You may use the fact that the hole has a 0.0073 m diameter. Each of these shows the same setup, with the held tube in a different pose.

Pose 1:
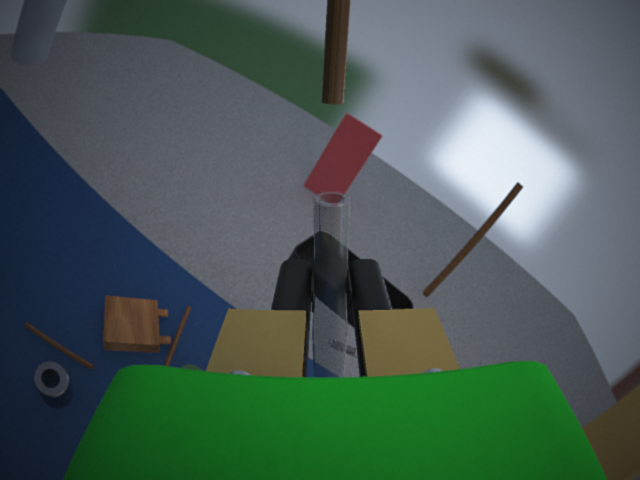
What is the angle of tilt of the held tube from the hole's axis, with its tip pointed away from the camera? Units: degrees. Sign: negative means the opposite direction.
5
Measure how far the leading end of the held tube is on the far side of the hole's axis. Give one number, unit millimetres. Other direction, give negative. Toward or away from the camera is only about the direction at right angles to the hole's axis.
-0.2
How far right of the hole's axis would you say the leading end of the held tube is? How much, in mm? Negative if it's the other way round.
-0.1
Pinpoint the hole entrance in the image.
[331, 198]
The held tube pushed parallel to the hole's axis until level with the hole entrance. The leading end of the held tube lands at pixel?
[331, 198]

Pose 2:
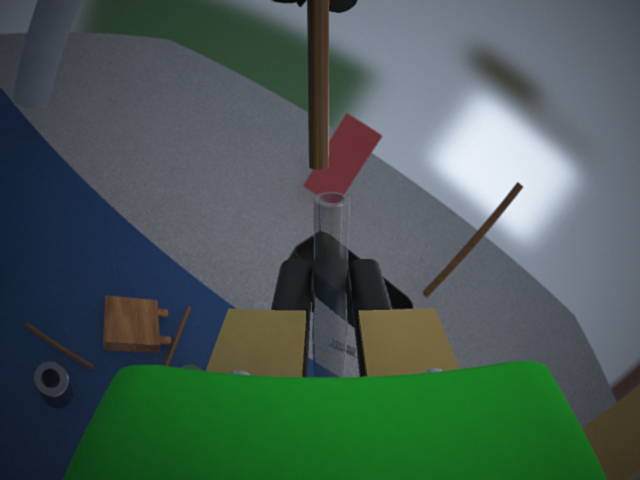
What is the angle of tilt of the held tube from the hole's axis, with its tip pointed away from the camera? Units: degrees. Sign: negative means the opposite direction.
0
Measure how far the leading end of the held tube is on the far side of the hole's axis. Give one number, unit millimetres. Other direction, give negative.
2.9
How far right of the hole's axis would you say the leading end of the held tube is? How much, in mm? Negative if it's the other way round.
-3.8
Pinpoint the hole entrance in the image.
[331, 198]
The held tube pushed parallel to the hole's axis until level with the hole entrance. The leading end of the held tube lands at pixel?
[318, 194]

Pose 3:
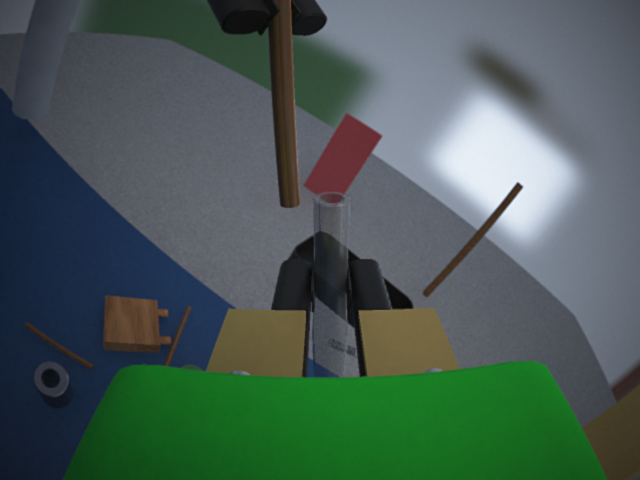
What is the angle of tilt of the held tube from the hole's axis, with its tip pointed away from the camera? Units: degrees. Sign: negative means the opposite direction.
0
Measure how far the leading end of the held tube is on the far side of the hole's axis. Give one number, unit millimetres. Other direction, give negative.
-3.9
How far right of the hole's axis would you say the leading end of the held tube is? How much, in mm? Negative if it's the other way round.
-11.9
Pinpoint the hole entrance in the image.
[331, 198]
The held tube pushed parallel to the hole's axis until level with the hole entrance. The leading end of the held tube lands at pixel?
[290, 204]

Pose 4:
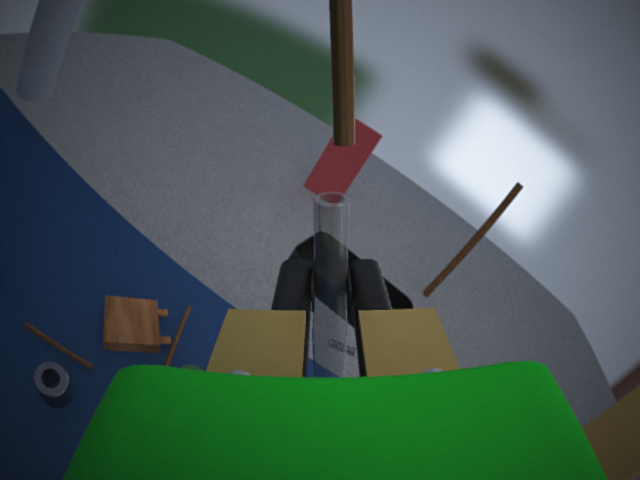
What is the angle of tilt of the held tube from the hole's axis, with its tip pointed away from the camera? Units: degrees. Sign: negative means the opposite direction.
-1
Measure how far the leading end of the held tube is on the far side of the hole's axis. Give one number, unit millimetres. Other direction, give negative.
-2.3
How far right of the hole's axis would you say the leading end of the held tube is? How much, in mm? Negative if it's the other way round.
3.2
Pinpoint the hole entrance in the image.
[331, 198]
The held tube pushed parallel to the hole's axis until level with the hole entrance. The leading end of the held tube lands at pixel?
[342, 201]

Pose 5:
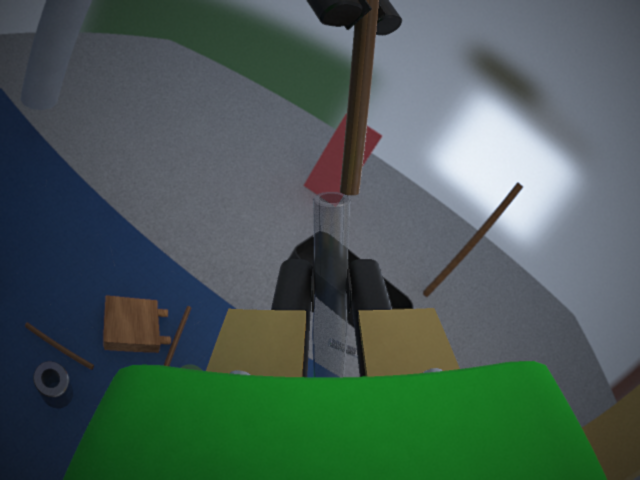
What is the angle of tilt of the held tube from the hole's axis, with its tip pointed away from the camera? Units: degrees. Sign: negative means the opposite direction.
0
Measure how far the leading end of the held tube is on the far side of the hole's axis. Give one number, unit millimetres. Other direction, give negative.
0.9
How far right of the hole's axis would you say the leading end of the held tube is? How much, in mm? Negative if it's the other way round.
5.1
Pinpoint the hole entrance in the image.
[331, 198]
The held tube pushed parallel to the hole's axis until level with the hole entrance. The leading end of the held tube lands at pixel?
[349, 197]

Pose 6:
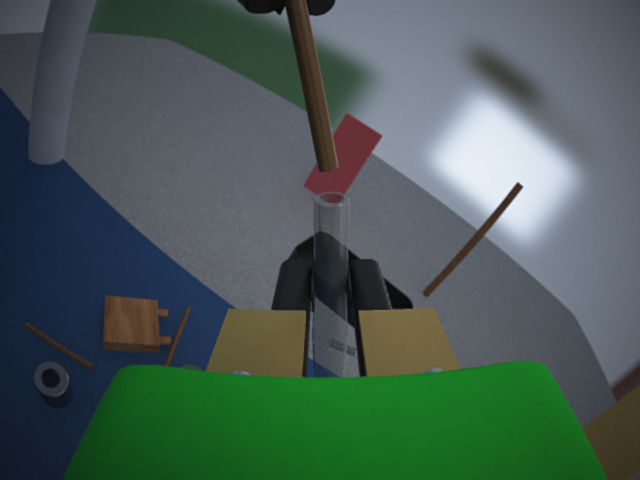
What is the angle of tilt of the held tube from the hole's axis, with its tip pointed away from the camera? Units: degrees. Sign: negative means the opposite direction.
-4
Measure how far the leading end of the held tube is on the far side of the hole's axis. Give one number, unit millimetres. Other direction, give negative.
0.9
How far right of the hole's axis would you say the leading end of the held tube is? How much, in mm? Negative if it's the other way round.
-1.1
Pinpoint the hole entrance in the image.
[331, 198]
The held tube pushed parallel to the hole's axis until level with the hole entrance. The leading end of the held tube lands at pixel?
[328, 196]

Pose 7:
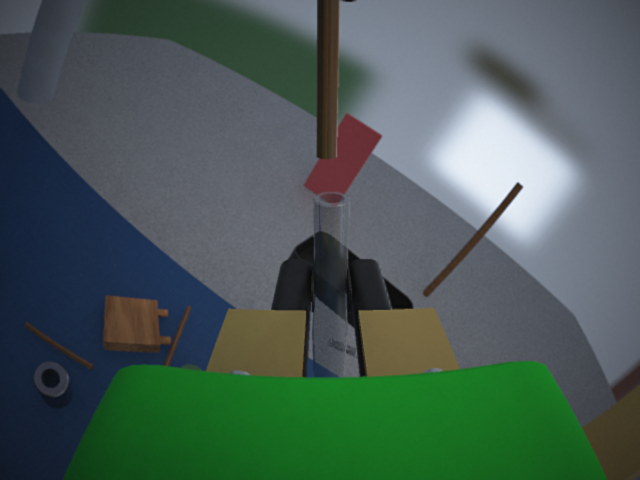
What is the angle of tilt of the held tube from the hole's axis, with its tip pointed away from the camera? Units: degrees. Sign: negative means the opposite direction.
-1
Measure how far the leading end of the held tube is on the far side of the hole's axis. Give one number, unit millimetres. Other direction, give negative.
1.2
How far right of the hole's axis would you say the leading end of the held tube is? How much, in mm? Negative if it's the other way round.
-1.6
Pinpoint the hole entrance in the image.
[331, 198]
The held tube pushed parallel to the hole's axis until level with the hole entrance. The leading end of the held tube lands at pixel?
[326, 196]
